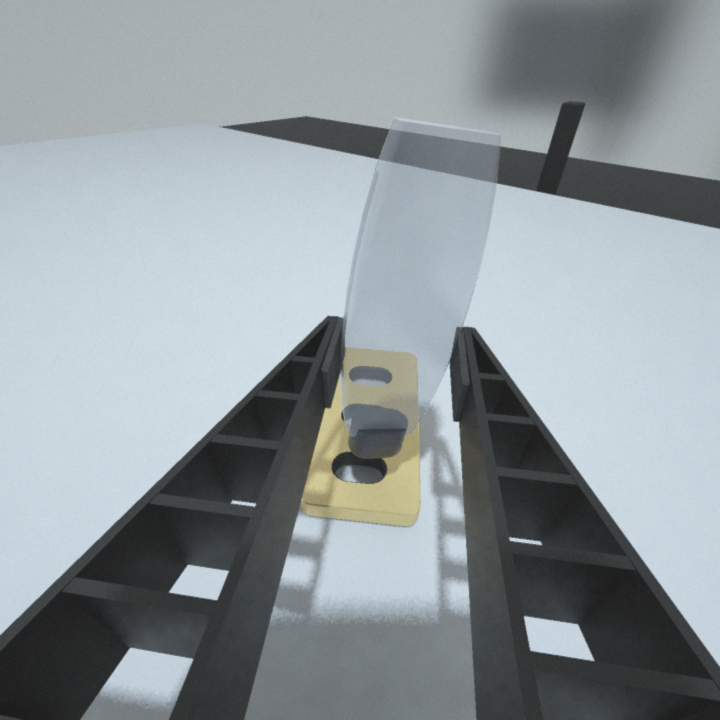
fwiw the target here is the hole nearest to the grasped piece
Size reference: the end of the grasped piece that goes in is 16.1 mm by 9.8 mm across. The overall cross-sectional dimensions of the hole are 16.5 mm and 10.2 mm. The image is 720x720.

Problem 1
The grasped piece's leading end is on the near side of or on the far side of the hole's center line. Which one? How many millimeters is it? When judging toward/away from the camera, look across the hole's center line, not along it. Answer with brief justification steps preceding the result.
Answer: Tip at (374, 445), hole at (359, 467)
Gap along the axis ≈ 13.3 mm
Pushed straight in, it lands at (372, 472)
Its miss has a component of 4.4 px to the near side
Scale that way ≈ 2.65 px/mm
Offset = 4.4 / 2.65 = 1.7 mm
So: 1.7 mm to the near side
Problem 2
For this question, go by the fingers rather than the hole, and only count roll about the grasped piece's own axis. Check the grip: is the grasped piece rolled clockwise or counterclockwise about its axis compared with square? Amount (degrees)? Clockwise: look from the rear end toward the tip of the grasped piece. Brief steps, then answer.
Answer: Across its tip, its midline runs from (349, 446) to (399, 444)
Square in the fingers, that would run from (349, 440) to (399, 450)
So it's rolled about 17° counterclockwise
So: 17° counterclockwise
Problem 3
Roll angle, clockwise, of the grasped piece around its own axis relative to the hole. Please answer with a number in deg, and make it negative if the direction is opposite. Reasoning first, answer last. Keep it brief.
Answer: Across its tip, its midline runs from (349, 446) to (399, 444)
Matched to the hole, that would run from (349, 441) to (399, 449)
So it's rolled about 15° counterclockwise
So: -15
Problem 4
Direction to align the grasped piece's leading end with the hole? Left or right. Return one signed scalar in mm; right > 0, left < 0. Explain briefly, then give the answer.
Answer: Tip at (374, 445), hole at (359, 467)
Gap along the axis ≈ 13.3 mm
Pushed straight in, it lands at (372, 472)
Its miss has a component of 13.3 px right
Scale that way ≈ 3.14 px/mm
Offset = 13.3 / 3.14 = 4.2 mm
So: -4.2
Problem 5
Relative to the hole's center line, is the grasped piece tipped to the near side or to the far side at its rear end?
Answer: far side
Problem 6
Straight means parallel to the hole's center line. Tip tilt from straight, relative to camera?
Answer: 3° toward the camera.
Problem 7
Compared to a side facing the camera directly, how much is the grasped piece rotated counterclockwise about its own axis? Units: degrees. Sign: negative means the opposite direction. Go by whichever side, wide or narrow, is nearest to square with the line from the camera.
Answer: 21
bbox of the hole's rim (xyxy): [333, 453, 384, 481]
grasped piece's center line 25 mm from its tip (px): (389, 380)
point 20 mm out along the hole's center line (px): (361, 425)
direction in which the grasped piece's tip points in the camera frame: [-0.13, 0.80, 0.58]
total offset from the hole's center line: 4.6 mm
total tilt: 7°
